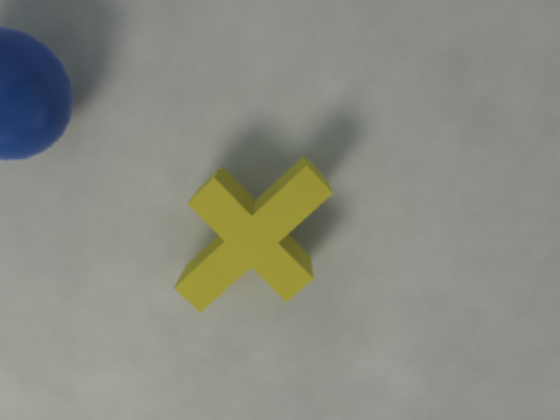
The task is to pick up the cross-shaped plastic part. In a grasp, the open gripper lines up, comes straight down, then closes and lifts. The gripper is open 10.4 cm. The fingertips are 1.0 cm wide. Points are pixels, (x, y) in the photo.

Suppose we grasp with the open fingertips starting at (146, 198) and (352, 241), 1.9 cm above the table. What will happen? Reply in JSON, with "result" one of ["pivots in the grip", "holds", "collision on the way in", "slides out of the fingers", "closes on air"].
{"result": "holds"}
